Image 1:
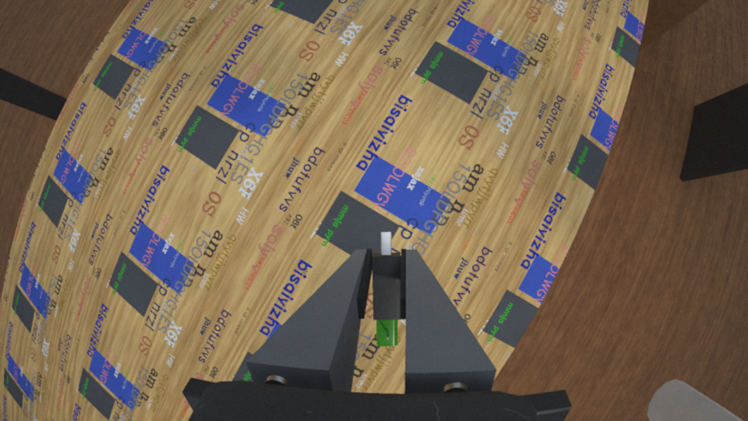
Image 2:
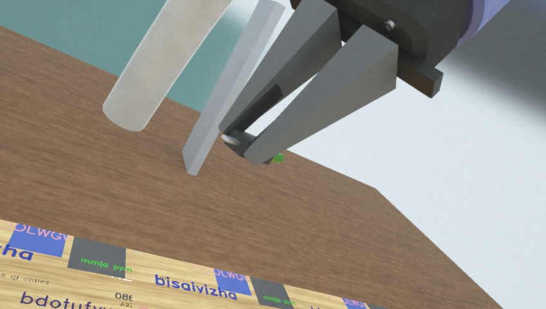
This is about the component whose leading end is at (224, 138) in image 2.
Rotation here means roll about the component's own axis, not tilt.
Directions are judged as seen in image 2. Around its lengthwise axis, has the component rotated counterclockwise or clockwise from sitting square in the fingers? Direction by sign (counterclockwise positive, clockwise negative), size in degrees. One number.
5

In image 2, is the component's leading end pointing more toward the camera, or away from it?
Toward
